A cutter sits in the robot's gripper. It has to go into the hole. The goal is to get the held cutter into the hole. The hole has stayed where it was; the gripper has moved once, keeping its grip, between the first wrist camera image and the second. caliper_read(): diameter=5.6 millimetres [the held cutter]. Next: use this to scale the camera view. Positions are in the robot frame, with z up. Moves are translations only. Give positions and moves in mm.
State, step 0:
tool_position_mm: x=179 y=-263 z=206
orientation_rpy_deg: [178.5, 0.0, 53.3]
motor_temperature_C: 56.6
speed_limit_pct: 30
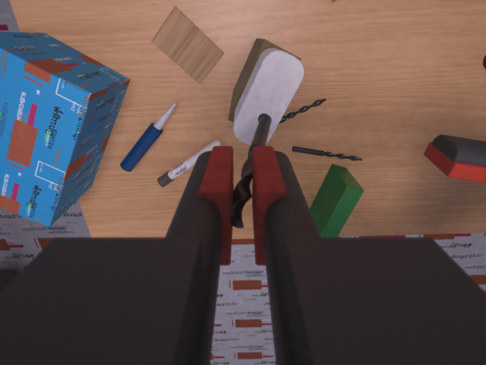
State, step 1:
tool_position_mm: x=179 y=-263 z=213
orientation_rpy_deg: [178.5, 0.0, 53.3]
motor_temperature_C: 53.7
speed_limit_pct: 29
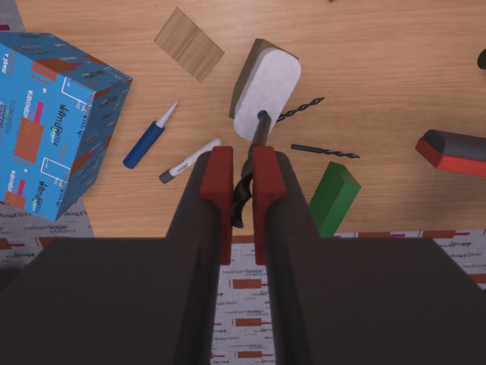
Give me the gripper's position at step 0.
x=179 y=-263 z=206

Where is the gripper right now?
x=179 y=-263 z=213

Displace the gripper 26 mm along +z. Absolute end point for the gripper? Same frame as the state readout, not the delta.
x=179 y=-263 z=239
